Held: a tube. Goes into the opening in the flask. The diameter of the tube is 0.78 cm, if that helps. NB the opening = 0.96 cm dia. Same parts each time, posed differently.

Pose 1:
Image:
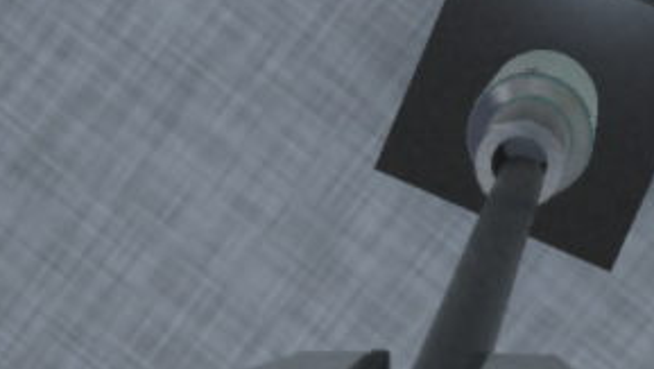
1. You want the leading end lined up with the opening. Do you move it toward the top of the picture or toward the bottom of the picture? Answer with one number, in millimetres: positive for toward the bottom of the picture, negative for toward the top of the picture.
-1.8

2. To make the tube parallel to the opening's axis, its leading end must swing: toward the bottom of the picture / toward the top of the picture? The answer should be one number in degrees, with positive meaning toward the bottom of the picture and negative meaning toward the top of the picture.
+2

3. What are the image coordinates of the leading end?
(521, 178)

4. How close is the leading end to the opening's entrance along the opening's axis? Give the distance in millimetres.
Can't tell exactly when looking along the axis: roughly 0 to 29 mm. A side view would help.

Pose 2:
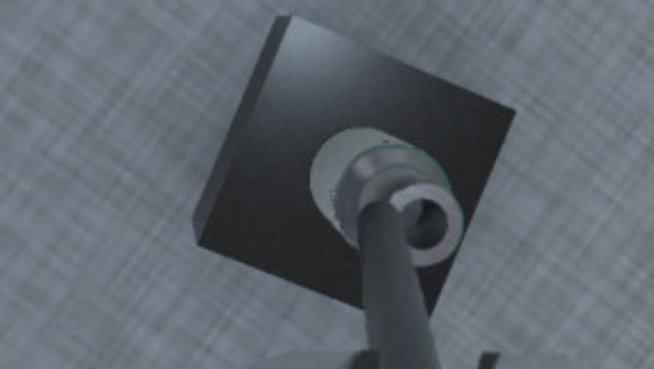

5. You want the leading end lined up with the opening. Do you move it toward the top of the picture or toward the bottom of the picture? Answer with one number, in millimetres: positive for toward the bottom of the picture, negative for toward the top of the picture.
+3.4

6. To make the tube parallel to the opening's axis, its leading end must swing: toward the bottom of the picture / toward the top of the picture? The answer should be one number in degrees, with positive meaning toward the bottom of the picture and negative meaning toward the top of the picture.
+2

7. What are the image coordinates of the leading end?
(379, 223)

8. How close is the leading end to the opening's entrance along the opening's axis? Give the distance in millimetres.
Can't tell exactly when looking along the axis: roughly 20 to 52 mm. A side view would help.
